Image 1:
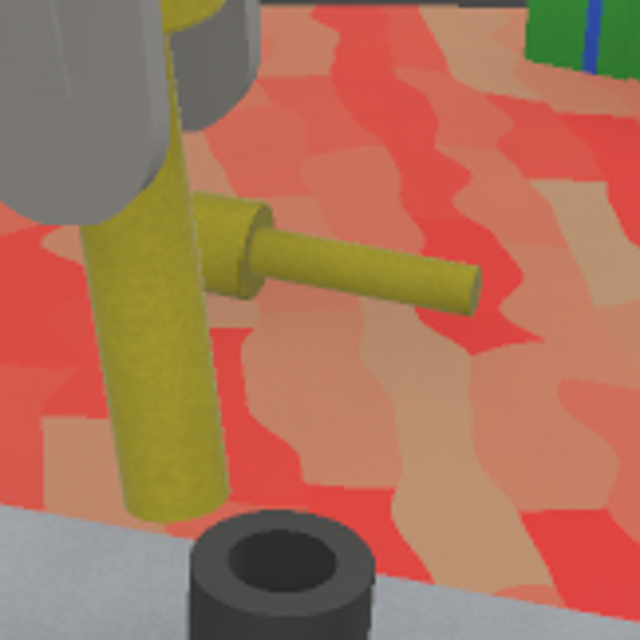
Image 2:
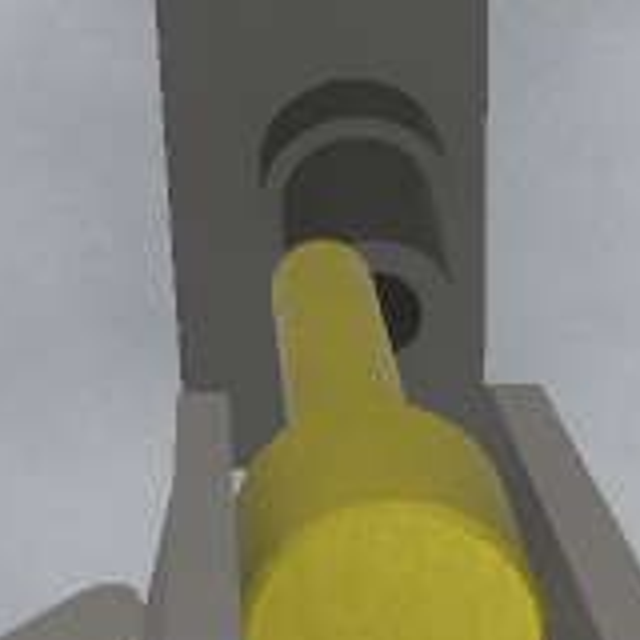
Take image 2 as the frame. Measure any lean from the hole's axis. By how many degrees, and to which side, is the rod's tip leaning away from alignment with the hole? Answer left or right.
3 degrees, left
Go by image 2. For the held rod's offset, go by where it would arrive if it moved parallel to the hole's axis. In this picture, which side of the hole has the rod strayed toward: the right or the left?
It has strayed toward the left.
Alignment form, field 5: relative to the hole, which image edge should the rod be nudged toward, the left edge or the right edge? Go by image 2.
Right edge
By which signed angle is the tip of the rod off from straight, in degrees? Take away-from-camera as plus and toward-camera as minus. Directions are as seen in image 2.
+9°
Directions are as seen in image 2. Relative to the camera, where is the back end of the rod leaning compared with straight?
Toward the camera
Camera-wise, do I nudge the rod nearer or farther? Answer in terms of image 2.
farther
